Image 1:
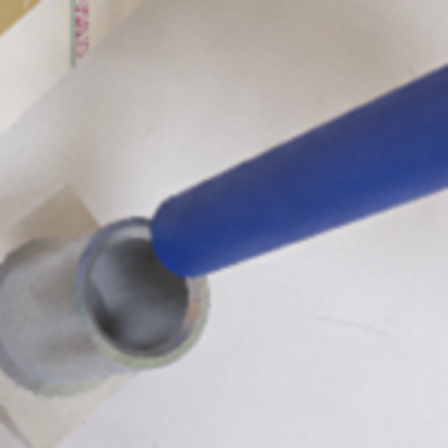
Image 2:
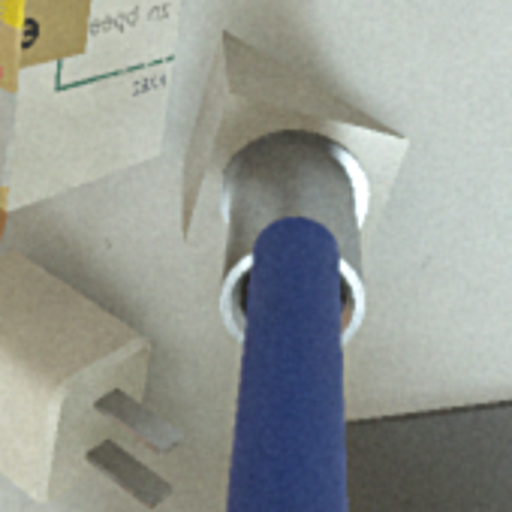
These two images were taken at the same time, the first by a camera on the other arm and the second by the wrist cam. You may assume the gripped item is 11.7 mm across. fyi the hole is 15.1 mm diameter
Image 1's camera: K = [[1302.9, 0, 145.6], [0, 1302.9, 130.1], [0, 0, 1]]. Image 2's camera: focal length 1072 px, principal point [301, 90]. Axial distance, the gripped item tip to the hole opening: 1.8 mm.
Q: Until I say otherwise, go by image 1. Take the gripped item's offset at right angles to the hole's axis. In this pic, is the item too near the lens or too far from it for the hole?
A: Too far
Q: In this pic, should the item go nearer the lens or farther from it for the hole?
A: Nearer
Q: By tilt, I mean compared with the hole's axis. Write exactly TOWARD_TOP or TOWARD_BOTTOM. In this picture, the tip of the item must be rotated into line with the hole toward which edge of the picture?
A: TOWARD_TOP
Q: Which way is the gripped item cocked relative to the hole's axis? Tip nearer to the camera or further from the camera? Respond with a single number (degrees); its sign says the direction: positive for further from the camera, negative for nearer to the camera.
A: -1
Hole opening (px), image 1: [143, 292]
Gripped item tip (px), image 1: [188, 235]
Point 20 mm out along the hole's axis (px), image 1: [220, 270]
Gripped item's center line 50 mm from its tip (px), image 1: [427, 135]
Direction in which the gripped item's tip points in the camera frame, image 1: [-0.47, 0.27, 0.84]
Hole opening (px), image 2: [292, 304]
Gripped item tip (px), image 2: [296, 254]
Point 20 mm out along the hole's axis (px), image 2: [291, 405]
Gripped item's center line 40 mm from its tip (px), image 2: [287, 472]
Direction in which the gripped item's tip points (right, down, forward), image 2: [0.02, -0.41, 0.91]
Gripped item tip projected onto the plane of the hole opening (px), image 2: [296, 246]
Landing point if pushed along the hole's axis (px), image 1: [181, 237]
